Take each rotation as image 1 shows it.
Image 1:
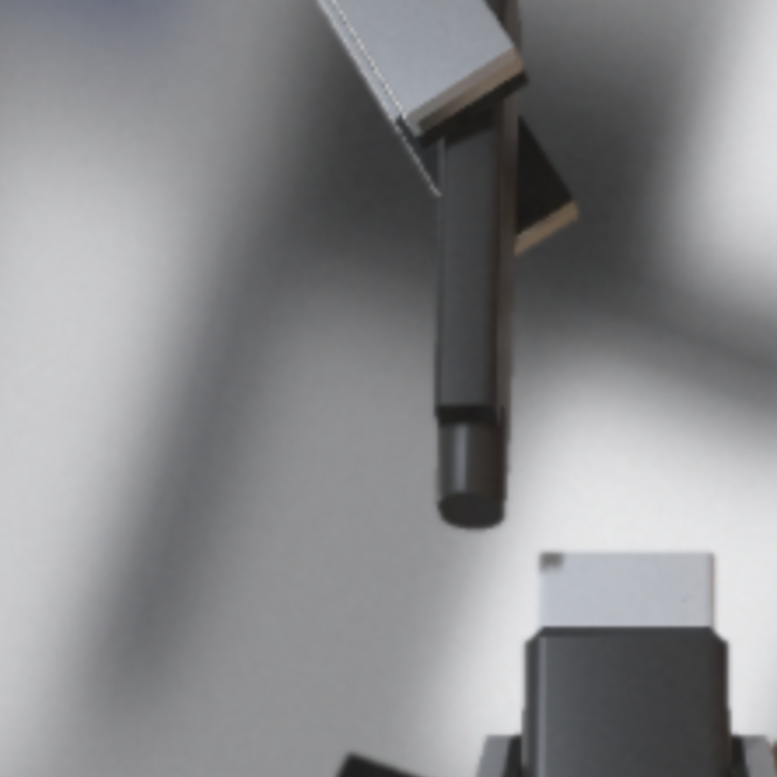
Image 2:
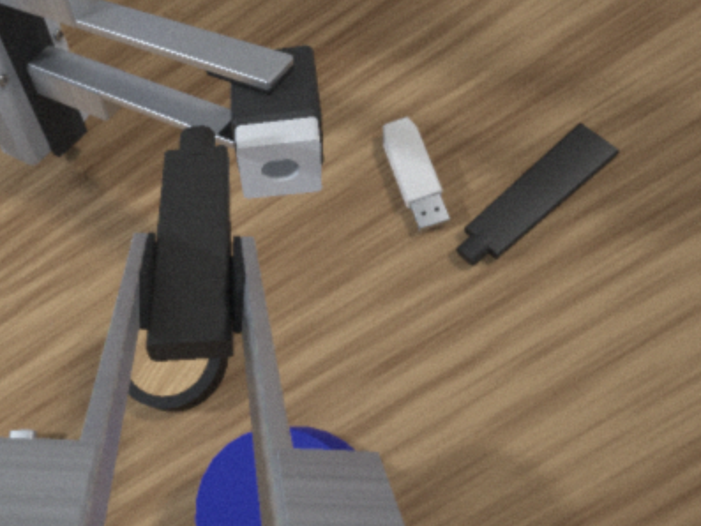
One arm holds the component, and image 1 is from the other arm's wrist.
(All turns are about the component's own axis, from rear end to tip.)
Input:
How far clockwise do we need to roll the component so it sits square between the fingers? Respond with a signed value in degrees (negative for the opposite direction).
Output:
-10

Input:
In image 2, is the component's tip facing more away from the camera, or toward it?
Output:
Away

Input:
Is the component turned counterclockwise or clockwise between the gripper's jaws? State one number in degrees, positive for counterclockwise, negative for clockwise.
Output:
-10
